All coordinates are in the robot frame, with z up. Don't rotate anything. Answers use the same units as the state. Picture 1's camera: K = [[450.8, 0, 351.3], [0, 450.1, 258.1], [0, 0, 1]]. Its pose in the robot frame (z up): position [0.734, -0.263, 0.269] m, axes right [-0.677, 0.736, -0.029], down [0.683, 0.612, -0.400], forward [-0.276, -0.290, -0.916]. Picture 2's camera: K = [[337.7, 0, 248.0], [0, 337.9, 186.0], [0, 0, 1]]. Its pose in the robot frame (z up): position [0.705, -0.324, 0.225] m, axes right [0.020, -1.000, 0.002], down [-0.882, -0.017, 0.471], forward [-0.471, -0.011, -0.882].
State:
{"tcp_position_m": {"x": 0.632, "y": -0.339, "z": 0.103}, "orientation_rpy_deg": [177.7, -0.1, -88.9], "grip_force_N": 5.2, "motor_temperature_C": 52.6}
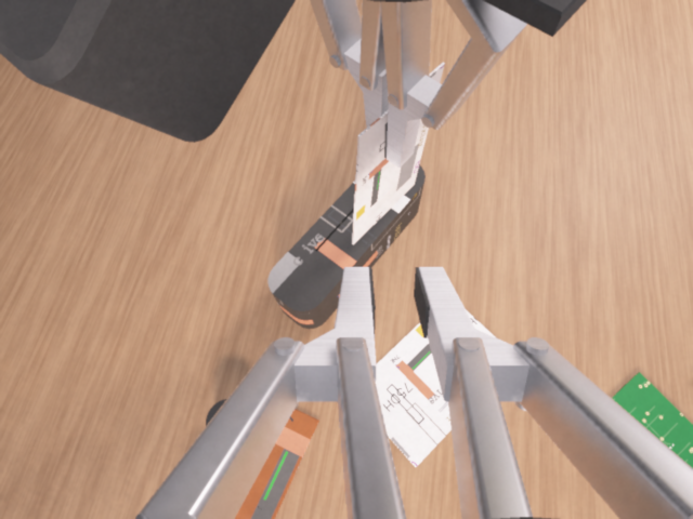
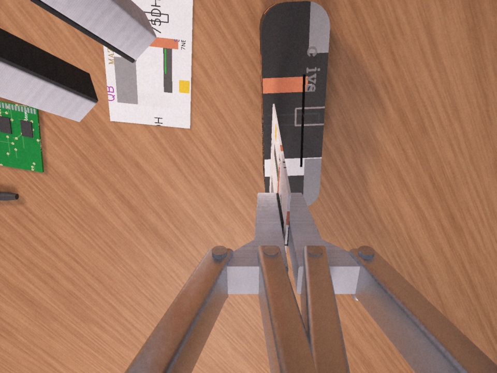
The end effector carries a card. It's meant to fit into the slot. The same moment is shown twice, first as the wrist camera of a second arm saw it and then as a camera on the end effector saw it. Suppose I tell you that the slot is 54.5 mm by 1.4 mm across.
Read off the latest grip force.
5.2 N
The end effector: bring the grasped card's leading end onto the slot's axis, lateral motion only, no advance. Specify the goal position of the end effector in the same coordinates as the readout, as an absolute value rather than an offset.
{"x": 0.645, "y": -0.357, "z": 0.103}
